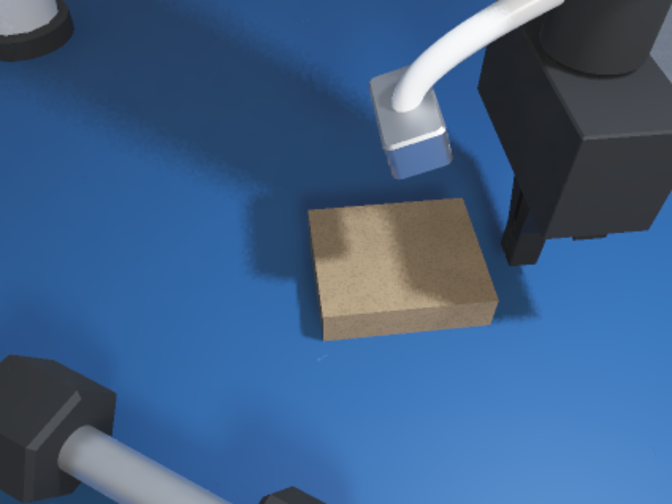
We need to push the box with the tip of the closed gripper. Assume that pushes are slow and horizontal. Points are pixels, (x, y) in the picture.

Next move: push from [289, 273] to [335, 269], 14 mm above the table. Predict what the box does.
It slides along with almost no turn.
